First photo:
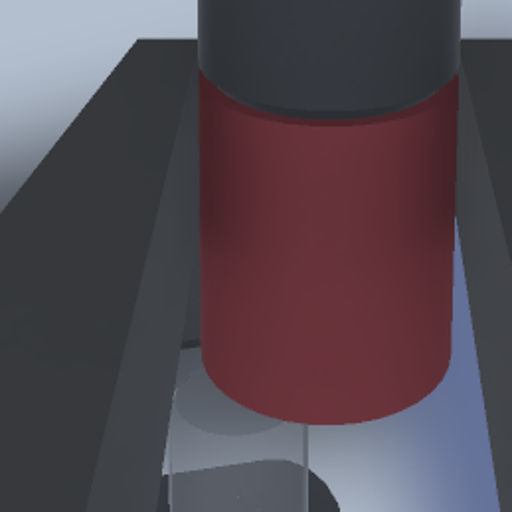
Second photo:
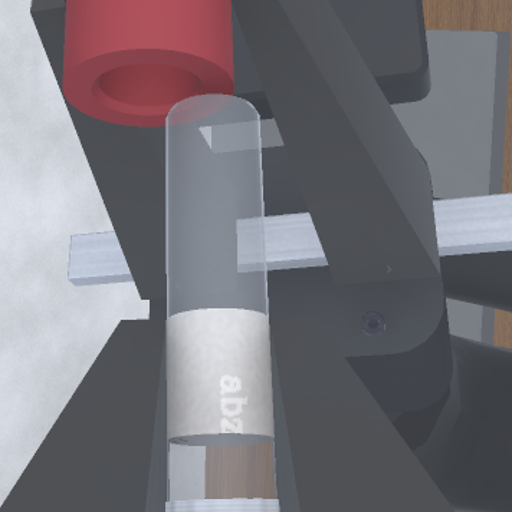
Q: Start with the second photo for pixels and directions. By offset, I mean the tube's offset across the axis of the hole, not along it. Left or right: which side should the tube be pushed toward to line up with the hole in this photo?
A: left
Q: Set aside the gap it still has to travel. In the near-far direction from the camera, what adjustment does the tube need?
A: Move it nearer the camera.
